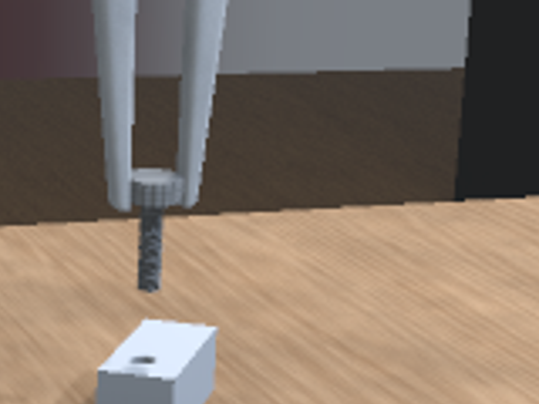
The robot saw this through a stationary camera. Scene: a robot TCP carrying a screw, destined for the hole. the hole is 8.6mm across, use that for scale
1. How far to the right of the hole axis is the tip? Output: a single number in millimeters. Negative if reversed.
1.4
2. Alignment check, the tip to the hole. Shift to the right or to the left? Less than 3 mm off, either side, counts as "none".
none
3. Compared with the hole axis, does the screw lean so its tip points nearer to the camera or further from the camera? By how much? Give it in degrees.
2.1 degrees further
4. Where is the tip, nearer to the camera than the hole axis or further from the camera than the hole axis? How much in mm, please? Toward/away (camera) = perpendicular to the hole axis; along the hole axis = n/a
Can't tell exactly from this view: somewhere between 1.0 mm nearer and 13.0 mm further. I'd look again from closer, or from another side.
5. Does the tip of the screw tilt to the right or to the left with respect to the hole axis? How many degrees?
0.0 degrees
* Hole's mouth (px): [141, 359]
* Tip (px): [148, 288]
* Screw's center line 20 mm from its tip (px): [151, 229]
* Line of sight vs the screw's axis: 71.3 degrees
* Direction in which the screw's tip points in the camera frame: [-0.05, 0.95, 0.32]
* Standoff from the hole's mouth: 23.7 mm
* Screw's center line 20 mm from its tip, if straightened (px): [151, 228]
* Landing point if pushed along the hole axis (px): [146, 358]
